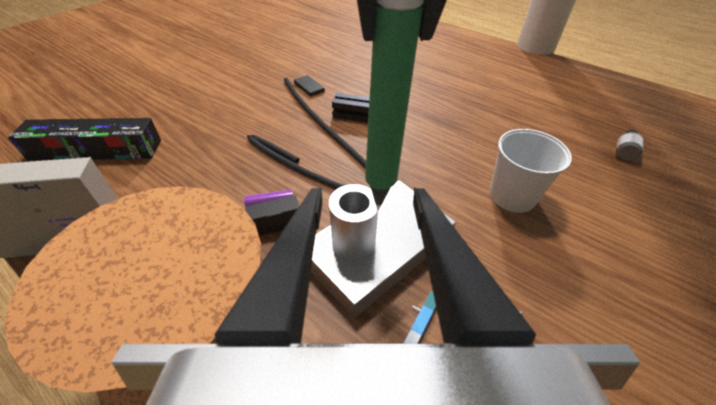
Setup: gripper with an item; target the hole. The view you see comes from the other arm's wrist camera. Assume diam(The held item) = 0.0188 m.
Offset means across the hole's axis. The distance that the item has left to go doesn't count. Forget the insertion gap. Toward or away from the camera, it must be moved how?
Away from the camera
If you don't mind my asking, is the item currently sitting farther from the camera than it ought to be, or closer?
closer
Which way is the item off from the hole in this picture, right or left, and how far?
Right, 15.5 mm
